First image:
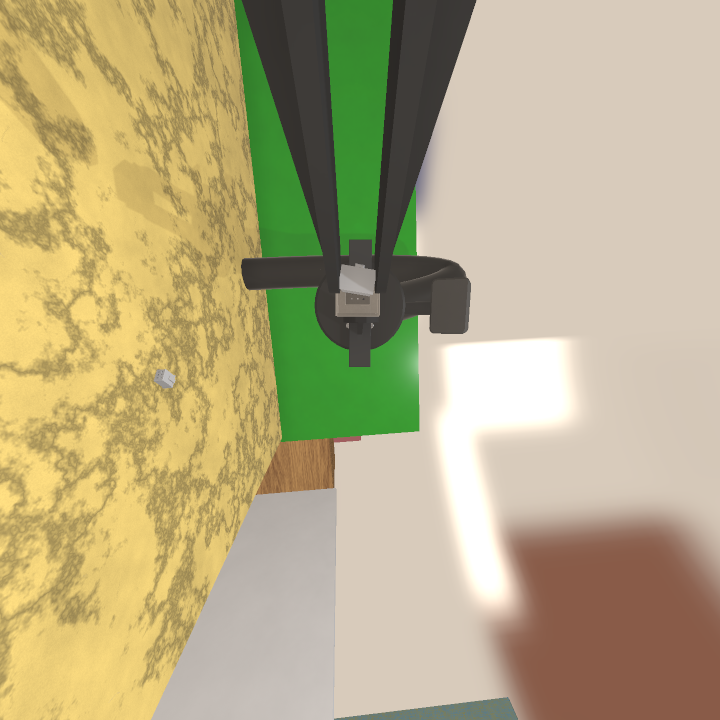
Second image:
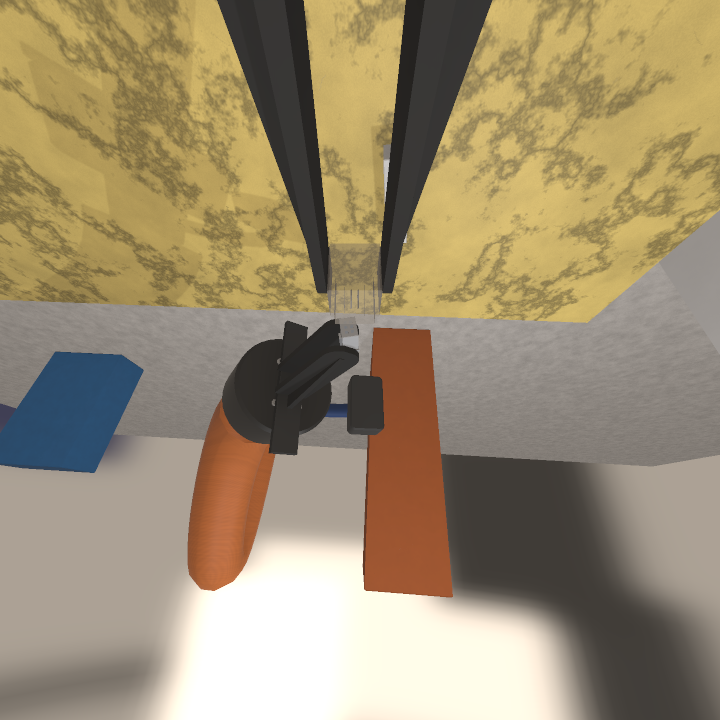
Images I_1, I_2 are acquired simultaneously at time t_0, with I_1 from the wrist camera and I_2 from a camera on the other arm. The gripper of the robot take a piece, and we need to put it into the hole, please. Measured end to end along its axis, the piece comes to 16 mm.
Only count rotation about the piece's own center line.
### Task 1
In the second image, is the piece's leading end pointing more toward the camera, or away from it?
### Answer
toward
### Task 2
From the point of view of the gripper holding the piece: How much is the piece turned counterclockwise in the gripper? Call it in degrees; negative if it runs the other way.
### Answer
-9
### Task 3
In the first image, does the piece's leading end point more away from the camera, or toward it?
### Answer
away
